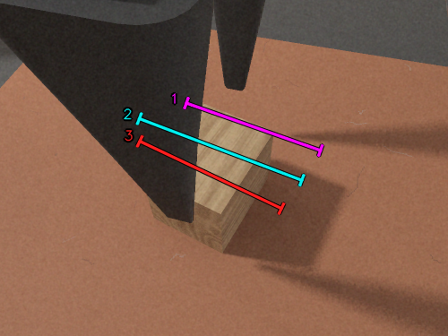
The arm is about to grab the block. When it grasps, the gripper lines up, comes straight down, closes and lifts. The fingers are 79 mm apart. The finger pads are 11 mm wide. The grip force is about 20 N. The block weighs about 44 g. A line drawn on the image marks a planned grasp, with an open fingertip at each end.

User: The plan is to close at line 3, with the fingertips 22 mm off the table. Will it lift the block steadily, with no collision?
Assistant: Yes.
